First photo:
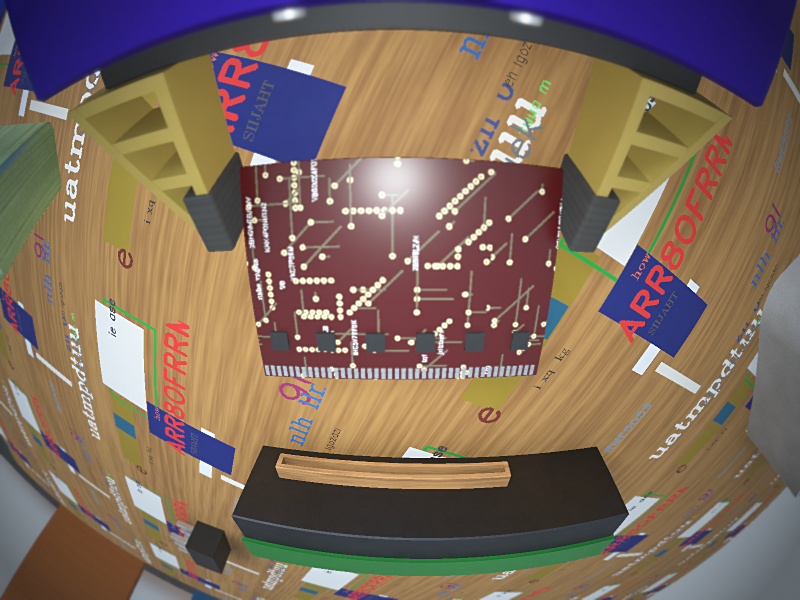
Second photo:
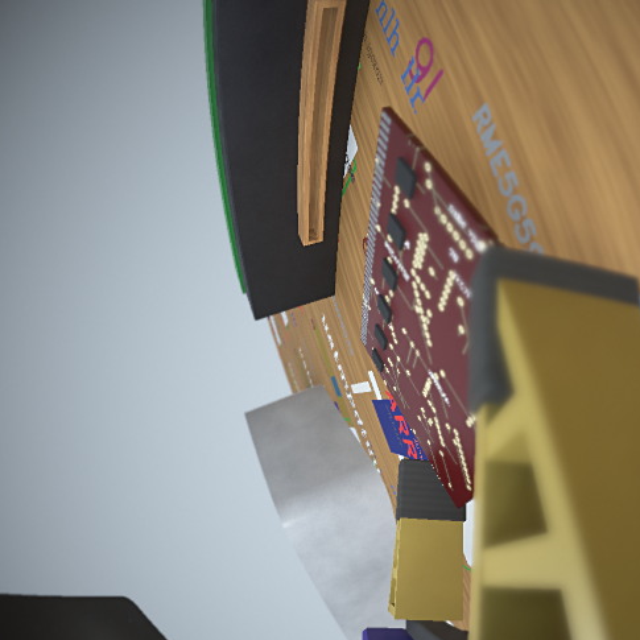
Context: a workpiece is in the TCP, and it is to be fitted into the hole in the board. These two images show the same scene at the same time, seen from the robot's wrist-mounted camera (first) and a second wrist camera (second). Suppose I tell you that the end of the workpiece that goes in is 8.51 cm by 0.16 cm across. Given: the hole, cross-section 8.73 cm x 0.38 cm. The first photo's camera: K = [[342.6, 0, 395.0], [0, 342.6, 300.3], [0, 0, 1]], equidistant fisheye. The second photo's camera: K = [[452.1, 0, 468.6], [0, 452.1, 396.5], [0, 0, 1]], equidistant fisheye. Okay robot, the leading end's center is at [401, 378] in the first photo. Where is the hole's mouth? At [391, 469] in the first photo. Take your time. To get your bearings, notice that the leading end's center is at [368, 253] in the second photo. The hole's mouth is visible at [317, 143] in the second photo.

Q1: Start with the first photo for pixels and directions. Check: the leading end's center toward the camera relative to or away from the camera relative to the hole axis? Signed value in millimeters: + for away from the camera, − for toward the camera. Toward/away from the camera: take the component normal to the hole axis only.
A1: 0
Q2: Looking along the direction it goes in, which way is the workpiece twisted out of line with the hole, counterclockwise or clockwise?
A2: It's twisted 2.9° counterclockwise out of line.
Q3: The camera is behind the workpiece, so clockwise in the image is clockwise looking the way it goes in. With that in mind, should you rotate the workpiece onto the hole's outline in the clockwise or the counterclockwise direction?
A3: Rotate it in the clockwise direction.
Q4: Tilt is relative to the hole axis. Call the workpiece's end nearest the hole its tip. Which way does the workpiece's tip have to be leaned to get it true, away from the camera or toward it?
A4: Away
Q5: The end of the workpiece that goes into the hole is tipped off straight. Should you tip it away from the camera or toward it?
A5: away
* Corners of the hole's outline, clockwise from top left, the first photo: [283, 456], [503, 464], [505, 472], [281, 463]
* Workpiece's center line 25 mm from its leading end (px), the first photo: [402, 300]
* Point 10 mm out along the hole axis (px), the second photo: [326, 161]
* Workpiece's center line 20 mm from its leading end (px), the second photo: [405, 315]
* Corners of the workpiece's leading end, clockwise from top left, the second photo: [380, 115], [388, 114], [364, 334], [360, 335]
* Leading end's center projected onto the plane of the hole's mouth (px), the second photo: [316, 152]
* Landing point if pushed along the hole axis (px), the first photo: [401, 470]
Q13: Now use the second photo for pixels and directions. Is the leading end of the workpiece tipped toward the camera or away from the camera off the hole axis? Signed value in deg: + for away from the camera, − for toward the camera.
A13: -1.3
